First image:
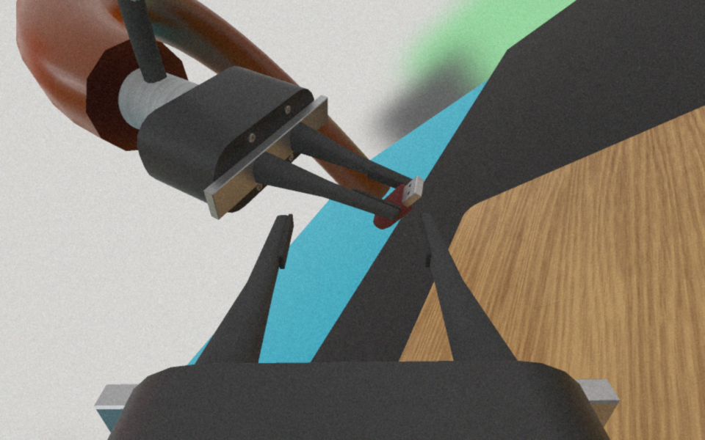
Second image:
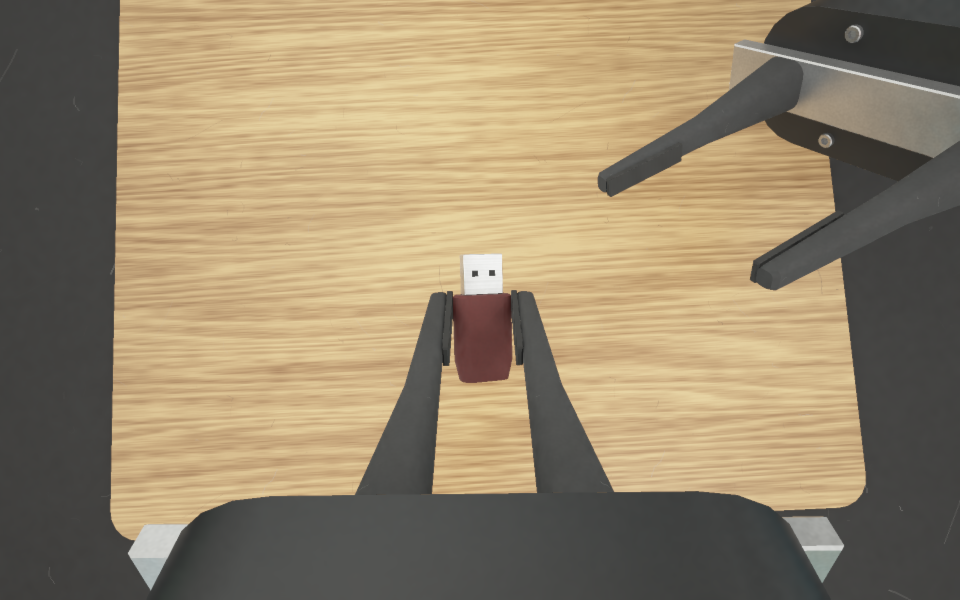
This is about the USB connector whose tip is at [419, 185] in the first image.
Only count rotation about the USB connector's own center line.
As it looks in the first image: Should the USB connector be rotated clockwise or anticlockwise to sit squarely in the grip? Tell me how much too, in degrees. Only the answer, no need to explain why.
Clockwise, 18 deg
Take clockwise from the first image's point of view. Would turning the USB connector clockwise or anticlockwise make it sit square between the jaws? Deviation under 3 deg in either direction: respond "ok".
Clockwise
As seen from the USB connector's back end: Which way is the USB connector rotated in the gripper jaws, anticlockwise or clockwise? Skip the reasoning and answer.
Clockwise
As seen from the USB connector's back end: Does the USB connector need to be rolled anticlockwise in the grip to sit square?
Yes
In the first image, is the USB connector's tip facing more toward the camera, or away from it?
Toward
